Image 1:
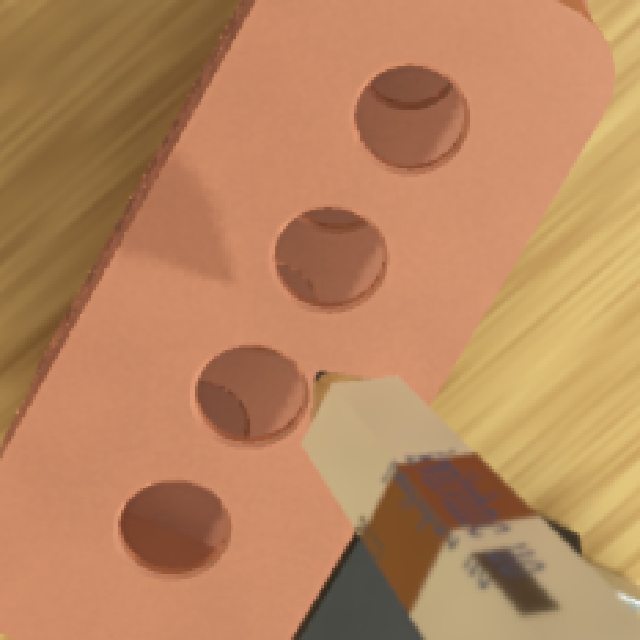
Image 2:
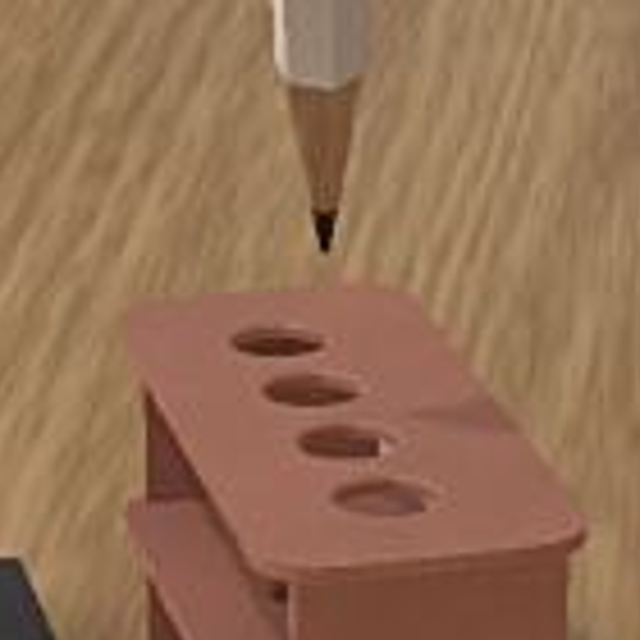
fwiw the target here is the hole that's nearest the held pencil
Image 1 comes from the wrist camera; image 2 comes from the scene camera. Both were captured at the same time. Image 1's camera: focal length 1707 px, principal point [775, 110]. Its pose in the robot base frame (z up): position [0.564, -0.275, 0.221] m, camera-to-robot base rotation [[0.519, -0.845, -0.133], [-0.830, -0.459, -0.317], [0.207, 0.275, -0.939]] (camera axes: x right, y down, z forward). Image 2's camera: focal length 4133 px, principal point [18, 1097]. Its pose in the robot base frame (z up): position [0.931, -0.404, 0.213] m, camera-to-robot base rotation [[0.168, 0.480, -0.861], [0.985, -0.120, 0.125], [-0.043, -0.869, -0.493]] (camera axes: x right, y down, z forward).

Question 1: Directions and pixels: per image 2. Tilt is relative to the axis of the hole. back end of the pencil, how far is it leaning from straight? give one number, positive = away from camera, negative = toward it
-16.9°

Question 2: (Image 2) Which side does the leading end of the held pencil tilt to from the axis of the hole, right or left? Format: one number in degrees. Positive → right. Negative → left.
0.3

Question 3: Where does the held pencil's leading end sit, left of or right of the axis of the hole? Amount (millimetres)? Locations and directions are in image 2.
left, 2.5 mm

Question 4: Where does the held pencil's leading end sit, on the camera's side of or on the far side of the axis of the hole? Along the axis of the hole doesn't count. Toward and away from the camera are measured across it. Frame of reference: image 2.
far side

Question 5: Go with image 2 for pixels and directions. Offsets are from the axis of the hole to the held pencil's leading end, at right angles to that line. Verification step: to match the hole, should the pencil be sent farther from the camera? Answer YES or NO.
NO
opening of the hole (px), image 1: [328, 259]
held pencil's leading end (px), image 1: [320, 376]
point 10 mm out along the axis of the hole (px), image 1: [324, 295]
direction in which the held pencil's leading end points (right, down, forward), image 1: [-0.40, -0.06, 0.91]
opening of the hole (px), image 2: [348, 440]
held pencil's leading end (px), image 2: [324, 250]
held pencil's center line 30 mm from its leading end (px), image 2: [321, 11]
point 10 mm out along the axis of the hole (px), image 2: [348, 354]
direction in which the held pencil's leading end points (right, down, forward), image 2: [0.07, 0.69, 0.72]
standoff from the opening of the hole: 21.0 mm
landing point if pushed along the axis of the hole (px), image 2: [326, 431]
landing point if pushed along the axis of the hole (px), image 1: [329, 292]

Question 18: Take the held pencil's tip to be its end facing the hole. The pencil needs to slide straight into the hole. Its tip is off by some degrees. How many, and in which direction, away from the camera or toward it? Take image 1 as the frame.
13.6 degrees, away from the camera.

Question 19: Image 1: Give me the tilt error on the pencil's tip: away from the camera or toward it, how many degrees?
Away from the camera, 13.6°

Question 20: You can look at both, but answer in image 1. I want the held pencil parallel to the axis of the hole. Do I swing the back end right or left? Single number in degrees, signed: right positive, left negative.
-10.1

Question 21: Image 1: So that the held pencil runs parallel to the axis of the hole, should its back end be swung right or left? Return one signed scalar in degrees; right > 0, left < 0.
-10.1
